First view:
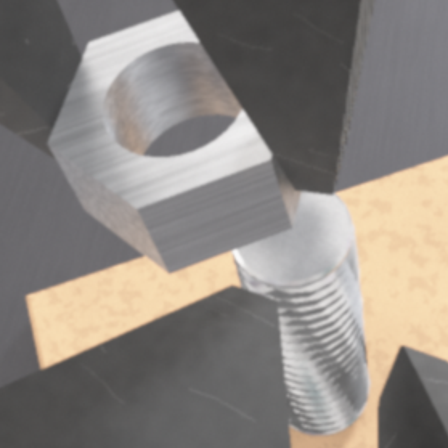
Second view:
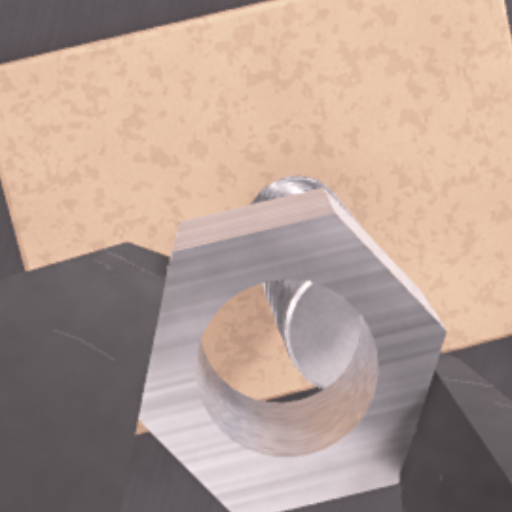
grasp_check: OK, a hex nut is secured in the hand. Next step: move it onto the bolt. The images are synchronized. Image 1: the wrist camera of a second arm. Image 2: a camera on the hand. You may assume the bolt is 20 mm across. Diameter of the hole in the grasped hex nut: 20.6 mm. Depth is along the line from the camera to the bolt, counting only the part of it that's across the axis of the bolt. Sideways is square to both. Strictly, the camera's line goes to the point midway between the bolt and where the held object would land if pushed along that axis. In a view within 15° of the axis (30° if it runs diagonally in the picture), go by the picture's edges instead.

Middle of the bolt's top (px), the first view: (291, 229)
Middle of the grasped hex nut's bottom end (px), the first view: (202, 168)
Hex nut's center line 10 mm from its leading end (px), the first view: (186, 128)
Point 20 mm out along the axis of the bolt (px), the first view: (277, 156)
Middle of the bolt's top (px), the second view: (353, 329)
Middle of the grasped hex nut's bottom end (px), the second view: (280, 324)
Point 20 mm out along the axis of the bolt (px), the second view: (383, 384)
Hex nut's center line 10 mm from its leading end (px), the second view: (284, 349)
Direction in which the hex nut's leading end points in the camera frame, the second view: [-0.03, -0.09, 1.00]
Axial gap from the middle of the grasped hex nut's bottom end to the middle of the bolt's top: 12.0 mm
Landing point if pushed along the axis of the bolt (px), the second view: (269, 295)
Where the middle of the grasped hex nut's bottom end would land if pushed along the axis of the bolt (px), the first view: (214, 210)
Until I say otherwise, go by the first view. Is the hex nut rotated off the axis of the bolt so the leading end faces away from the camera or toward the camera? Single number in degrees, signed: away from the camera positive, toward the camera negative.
-3
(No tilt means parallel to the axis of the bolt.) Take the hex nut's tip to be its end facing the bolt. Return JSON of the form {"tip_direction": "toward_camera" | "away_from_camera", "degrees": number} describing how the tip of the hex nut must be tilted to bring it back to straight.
{"tip_direction": "away_from_camera", "degrees": 3}
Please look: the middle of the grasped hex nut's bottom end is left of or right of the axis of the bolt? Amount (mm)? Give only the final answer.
Left, 11.0 mm
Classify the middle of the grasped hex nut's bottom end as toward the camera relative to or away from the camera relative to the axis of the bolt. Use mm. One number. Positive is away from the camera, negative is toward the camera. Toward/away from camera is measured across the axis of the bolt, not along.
6.7
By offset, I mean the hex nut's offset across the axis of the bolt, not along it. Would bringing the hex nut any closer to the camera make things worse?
No
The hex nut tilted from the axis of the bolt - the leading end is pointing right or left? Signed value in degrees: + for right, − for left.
4
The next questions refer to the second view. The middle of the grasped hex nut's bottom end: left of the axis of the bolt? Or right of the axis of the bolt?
Left
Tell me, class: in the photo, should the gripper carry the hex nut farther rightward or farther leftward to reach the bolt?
It should carry it farther rightward.
